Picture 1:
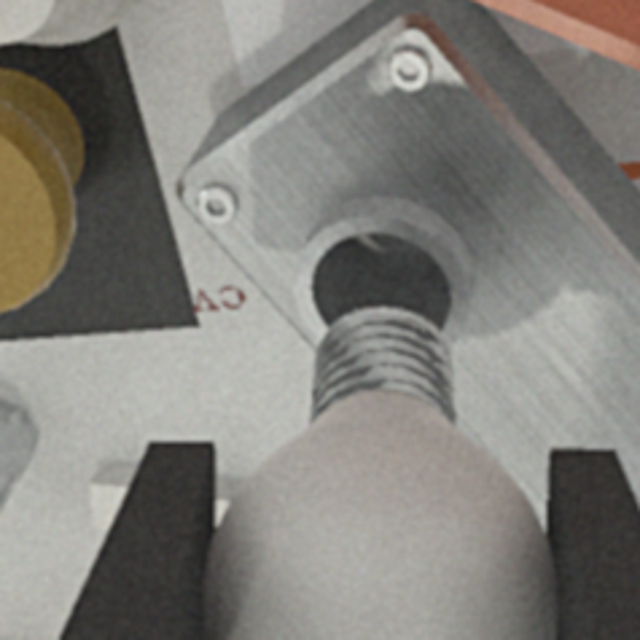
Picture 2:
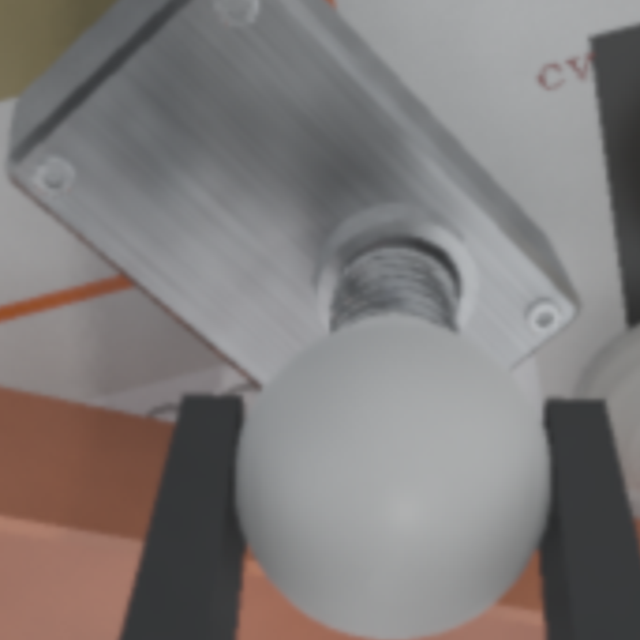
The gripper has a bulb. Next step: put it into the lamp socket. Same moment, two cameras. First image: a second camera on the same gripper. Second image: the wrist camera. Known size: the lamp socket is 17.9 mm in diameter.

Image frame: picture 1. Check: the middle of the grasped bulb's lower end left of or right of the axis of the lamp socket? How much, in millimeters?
Right, 2.7 mm
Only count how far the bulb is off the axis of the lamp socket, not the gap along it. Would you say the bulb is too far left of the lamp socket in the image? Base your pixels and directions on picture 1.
No
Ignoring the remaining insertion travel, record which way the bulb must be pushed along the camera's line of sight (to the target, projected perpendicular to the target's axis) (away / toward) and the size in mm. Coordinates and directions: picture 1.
Toward, 3.2 mm
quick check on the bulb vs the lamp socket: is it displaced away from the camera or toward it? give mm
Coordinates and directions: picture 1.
away from the camera, 3.2 mm
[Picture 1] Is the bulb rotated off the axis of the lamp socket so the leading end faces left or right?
Left
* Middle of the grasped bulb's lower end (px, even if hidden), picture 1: [383, 361]
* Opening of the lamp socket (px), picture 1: [380, 294]
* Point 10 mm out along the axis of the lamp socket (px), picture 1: [366, 341]
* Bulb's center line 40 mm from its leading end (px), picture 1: [379, 618]
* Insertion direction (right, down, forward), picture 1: [0.18, -0.35, 0.92]
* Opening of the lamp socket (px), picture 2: [398, 293]
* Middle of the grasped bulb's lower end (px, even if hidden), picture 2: [394, 301]
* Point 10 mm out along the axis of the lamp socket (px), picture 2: [410, 331]
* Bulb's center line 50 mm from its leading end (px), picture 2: [392, 554]
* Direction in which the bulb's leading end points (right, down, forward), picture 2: [0.01, -0.54, 0.84]
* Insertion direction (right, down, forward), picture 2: [-0.16, -0.54, 0.83]
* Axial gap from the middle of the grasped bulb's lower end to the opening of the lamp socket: 8.3 mm
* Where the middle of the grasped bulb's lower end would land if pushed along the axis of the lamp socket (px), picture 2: [385, 270]
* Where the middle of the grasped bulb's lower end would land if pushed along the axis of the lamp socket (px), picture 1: [395, 321]
